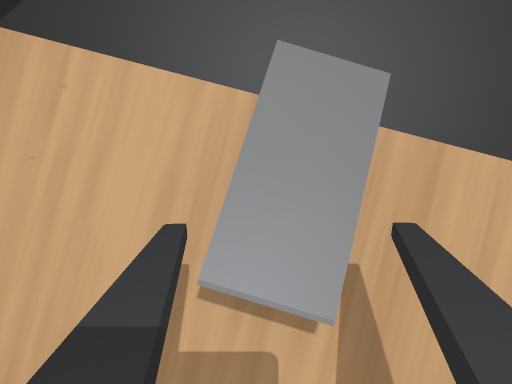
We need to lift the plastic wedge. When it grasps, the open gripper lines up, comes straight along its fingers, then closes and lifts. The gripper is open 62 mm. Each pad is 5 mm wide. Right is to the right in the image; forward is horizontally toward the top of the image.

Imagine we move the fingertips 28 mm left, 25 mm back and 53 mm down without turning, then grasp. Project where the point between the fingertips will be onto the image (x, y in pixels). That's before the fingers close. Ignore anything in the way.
(213, 285)

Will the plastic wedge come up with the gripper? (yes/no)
no

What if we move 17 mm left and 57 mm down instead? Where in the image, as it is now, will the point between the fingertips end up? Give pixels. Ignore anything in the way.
(240, 224)

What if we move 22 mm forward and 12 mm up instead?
(292, 150)

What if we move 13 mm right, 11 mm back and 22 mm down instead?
(321, 260)

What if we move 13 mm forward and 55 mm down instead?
(280, 193)
